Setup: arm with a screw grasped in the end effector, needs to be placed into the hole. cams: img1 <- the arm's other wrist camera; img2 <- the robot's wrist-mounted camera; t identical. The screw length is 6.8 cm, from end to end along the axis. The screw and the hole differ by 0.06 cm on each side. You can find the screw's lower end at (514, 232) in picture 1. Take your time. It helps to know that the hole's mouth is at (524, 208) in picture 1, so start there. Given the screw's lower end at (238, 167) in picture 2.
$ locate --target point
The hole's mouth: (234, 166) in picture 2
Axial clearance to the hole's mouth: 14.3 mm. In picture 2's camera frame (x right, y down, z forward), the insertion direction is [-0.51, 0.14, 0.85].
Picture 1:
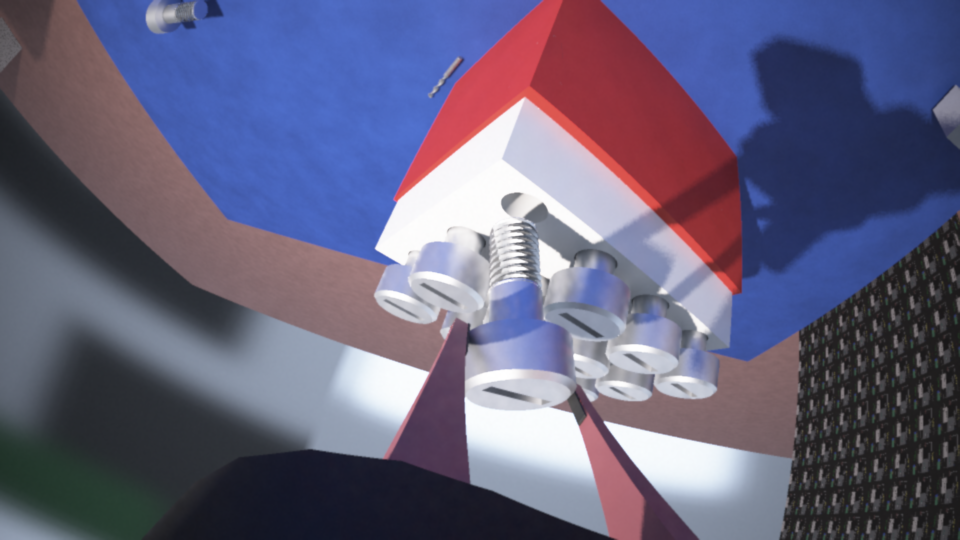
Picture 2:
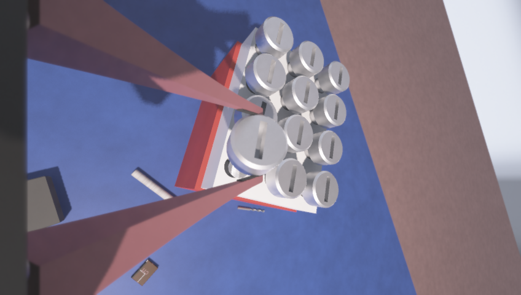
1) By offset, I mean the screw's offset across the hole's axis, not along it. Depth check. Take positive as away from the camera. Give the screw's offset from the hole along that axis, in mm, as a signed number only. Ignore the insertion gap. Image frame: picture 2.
-2.0
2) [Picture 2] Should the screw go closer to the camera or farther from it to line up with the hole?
Farther
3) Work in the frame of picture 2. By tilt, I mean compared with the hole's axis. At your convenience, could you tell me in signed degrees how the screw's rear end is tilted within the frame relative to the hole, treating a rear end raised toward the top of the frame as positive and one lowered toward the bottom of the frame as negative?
+14°
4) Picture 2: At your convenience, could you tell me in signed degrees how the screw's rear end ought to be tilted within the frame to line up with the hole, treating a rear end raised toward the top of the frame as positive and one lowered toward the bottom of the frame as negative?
-14°
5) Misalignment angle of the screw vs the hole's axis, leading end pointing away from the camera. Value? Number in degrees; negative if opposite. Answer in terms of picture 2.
11
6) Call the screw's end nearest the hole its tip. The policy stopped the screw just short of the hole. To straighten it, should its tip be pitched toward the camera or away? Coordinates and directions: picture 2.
Its tip should be pitched toward the camera.
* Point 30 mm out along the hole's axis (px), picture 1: (505, 268)
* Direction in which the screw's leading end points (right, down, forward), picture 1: [0.02, -0.82, 0.57]
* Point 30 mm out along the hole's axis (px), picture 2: (248, 164)
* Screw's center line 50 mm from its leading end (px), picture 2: (253, 149)
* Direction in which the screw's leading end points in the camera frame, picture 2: [-0.30, 0.35, 0.89]
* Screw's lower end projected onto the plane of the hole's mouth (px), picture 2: (232, 168)
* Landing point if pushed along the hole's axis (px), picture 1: (522, 204)
